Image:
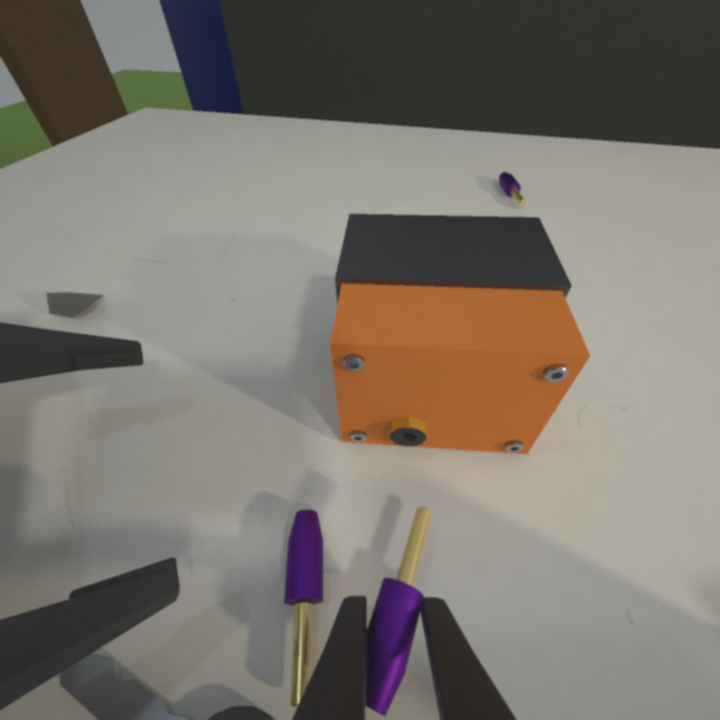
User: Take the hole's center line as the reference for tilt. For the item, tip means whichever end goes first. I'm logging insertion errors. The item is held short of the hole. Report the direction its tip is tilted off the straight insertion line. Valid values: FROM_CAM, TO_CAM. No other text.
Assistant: FROM_CAM
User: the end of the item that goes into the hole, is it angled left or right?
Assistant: right
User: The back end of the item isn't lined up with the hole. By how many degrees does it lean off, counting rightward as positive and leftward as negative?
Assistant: -16°
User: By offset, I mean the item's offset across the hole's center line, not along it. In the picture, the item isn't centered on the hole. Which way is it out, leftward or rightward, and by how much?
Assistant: Rightward, 4.2 mm
